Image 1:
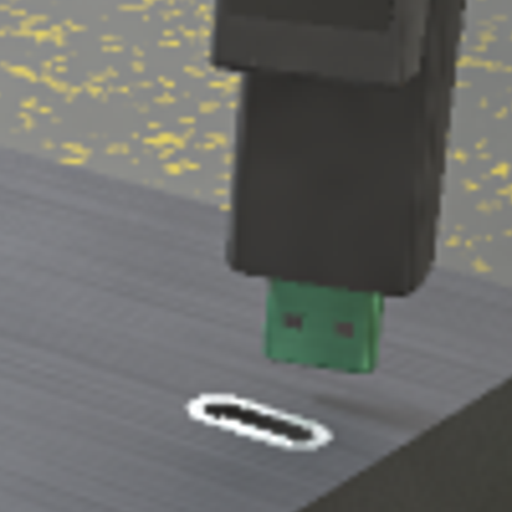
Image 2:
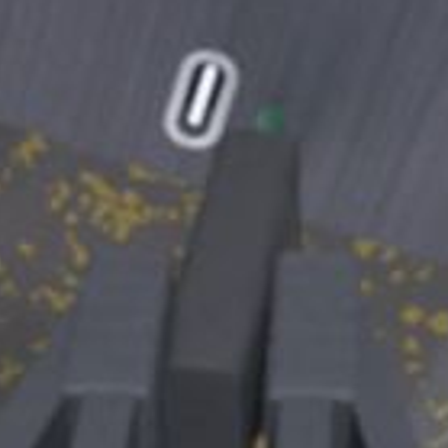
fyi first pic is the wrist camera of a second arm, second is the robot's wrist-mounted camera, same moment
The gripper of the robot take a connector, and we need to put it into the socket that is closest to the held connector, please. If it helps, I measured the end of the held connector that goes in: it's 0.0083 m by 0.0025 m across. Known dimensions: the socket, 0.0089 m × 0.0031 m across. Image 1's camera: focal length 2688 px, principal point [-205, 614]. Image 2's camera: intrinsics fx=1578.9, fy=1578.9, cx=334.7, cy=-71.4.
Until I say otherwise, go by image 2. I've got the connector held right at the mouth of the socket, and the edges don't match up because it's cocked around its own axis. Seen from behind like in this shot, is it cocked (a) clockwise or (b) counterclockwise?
b

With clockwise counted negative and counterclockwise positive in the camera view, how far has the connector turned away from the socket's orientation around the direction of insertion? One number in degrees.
+17°

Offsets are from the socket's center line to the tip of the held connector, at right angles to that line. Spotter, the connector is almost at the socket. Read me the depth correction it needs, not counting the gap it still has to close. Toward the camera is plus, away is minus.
+1 mm

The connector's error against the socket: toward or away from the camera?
Away

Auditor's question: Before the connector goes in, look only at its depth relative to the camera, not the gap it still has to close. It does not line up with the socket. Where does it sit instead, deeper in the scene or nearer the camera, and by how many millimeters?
Deeper in the scene, 1 mm

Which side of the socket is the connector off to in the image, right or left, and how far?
Right, 7 mm

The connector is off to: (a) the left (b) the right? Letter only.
b
